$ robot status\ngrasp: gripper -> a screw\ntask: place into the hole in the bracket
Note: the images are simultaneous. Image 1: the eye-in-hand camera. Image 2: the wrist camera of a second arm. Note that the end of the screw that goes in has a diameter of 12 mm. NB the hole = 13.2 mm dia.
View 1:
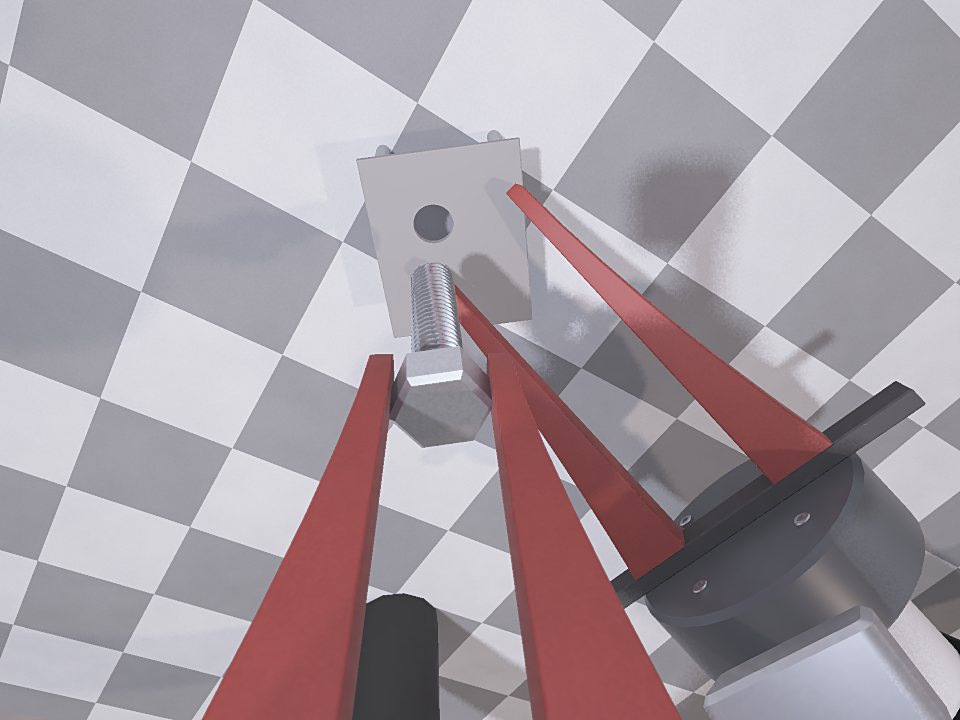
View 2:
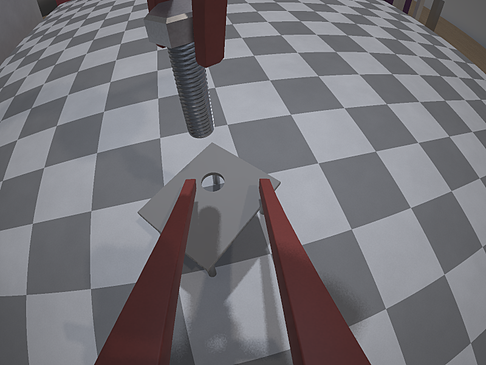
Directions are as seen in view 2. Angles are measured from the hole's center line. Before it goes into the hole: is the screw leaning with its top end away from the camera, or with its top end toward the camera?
toward
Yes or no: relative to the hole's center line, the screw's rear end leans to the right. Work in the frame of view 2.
No
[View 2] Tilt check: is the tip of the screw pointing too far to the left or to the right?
right
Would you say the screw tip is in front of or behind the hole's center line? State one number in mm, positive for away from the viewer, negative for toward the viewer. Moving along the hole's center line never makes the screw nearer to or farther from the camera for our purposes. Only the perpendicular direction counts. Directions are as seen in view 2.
-0.2
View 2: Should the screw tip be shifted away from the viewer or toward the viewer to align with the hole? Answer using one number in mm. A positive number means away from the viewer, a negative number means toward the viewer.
+0.2
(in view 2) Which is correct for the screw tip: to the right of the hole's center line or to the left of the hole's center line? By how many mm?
1.9 mm left
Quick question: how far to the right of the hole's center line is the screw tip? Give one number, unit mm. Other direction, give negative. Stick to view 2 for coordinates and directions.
-1.9
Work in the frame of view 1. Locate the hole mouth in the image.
[433, 224]
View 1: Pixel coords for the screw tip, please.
[432, 280]
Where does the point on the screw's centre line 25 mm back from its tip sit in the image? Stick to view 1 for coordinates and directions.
[435, 329]
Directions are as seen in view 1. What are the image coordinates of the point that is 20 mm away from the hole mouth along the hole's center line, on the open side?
[434, 246]
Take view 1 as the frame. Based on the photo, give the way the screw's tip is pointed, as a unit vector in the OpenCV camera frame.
[-0.09, -0.58, 0.81]
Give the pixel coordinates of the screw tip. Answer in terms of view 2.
[201, 128]
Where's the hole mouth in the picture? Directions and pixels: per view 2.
[212, 181]
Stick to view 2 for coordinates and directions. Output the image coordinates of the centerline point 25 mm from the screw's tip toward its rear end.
[191, 83]
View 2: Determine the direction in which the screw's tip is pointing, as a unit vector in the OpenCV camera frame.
[0.02, 0.52, 0.85]
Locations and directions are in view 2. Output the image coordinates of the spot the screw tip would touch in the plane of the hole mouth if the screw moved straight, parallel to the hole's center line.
[209, 182]
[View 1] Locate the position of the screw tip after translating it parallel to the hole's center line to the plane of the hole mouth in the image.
[430, 229]
